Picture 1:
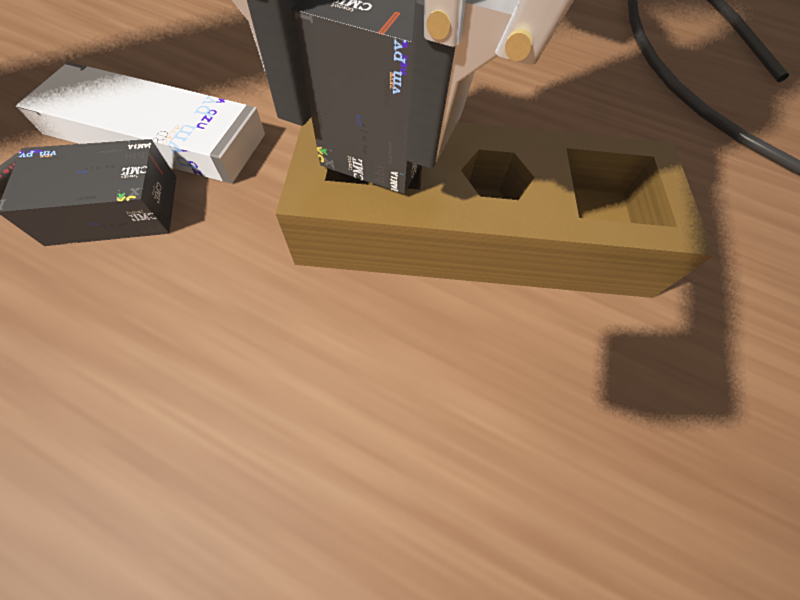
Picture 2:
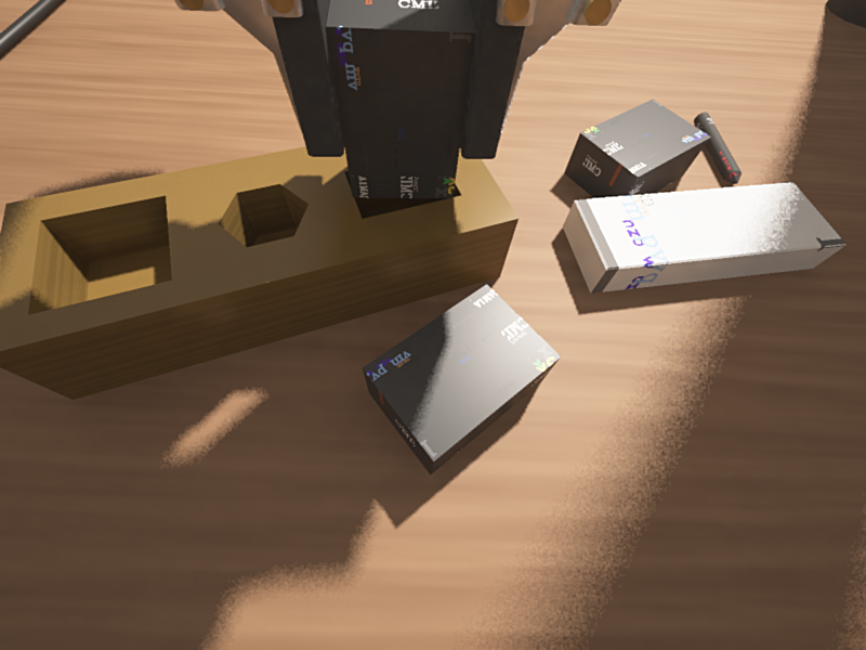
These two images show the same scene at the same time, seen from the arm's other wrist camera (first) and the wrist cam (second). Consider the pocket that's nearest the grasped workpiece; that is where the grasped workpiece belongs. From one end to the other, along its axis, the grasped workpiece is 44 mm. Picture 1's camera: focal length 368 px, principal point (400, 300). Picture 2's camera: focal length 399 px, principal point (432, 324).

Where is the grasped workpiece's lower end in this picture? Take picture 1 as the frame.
(373, 160)

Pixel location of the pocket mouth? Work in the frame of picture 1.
(376, 162)

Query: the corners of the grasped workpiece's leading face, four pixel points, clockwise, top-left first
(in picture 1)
(346, 129), (425, 154), (404, 193), (320, 165)

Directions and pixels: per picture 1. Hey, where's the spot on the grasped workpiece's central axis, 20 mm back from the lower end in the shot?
(372, 103)

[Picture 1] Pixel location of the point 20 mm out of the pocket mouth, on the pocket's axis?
(375, 107)

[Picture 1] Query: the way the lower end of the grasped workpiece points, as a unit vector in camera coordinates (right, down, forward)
[-0.04, 0.47, 0.88]

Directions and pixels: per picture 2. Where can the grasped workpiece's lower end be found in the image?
(402, 175)

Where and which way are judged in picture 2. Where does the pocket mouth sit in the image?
(402, 183)

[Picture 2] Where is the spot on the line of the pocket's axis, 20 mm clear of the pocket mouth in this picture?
(400, 122)

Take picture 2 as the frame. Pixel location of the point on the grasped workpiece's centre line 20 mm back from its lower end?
(402, 112)

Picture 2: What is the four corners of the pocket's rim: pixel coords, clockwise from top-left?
(343, 171), (437, 152), (462, 195), (362, 218)

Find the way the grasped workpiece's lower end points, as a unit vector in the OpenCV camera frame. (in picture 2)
[-0.06, 0.48, 0.87]

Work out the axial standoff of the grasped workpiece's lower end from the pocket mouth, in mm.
2

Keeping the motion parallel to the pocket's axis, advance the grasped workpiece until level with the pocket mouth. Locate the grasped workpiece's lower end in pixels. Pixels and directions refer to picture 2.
(402, 180)

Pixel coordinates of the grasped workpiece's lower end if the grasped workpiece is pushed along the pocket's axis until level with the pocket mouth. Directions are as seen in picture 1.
(373, 164)

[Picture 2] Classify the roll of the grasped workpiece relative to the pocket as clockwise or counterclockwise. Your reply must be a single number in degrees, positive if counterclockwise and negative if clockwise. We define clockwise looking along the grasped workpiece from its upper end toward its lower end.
-18

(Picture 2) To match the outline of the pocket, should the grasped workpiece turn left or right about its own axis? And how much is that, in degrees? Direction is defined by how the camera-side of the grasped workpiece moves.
18° right

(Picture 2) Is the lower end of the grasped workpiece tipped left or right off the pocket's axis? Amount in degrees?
1° left

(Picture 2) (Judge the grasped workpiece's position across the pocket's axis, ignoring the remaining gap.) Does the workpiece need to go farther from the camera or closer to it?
Closer to the camera, by 1 mm.

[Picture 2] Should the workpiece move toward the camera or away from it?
toward

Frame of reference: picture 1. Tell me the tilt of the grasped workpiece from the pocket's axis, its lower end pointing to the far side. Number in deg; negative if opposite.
-1
